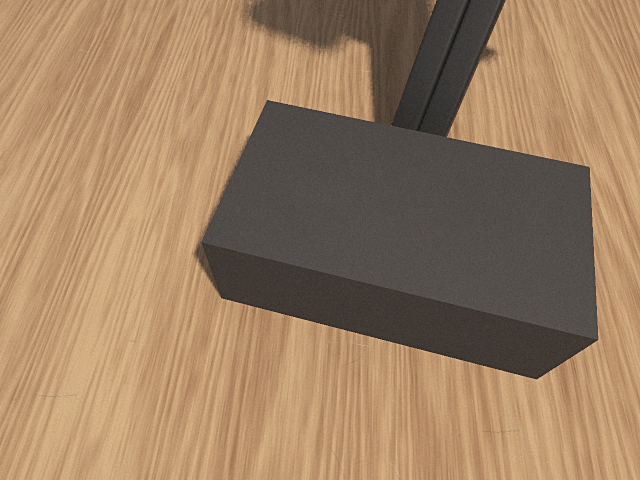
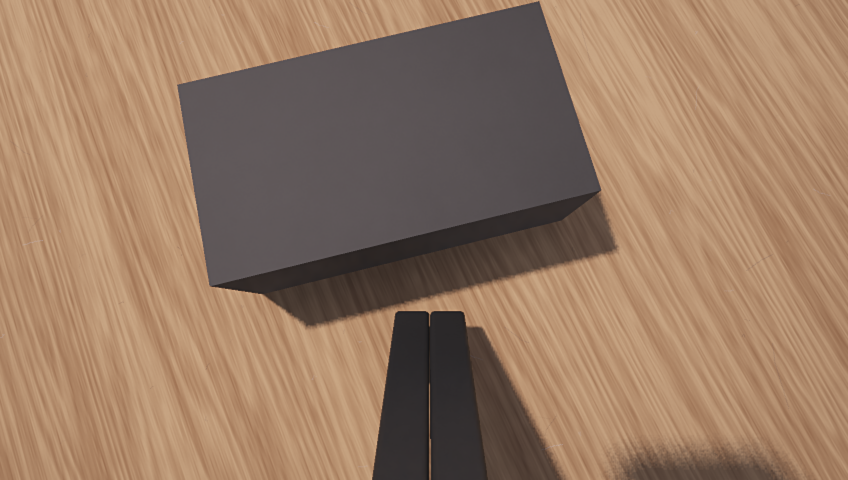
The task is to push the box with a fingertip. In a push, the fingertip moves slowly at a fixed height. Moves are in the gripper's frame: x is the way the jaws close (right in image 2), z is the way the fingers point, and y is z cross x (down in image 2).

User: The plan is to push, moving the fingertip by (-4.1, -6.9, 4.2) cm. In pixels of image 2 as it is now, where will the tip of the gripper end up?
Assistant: (336, 134)

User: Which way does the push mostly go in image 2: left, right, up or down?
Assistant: up

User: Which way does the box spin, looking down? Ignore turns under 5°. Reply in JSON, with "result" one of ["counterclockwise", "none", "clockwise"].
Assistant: {"result": "clockwise"}

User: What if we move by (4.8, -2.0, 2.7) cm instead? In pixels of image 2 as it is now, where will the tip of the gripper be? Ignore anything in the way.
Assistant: (539, 252)

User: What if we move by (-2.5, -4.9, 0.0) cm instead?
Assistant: (361, 207)

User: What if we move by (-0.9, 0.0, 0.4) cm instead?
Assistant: (406, 319)

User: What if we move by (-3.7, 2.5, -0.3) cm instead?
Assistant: (342, 378)

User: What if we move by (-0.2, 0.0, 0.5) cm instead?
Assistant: (424, 317)
